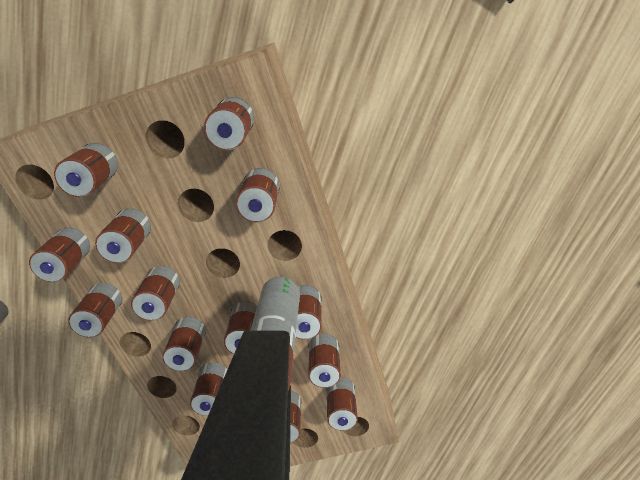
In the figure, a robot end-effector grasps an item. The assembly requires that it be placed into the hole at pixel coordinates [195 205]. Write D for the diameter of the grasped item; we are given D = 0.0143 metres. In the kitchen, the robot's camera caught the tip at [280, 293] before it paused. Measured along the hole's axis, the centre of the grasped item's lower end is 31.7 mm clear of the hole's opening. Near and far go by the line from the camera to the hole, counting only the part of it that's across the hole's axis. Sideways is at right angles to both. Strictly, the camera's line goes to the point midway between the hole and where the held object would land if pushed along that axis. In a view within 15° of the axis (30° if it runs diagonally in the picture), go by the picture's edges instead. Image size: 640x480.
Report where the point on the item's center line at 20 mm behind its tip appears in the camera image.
[275, 323]
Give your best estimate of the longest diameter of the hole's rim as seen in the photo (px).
37 px
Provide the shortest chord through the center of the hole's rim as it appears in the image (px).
32 px
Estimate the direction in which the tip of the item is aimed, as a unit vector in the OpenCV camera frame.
[0.01, -0.38, 0.93]
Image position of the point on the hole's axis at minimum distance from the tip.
[175, 240]
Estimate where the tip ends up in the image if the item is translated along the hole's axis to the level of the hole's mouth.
[285, 253]
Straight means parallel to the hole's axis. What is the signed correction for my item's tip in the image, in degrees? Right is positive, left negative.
-3°
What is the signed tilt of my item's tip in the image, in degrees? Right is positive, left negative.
3°
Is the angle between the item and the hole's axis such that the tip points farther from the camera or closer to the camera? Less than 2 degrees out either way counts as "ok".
Farther
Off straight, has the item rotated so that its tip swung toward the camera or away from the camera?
Away from the camera
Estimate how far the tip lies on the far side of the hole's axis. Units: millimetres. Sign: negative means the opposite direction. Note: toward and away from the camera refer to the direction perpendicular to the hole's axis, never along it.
8.3
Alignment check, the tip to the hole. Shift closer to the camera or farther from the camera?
Closer
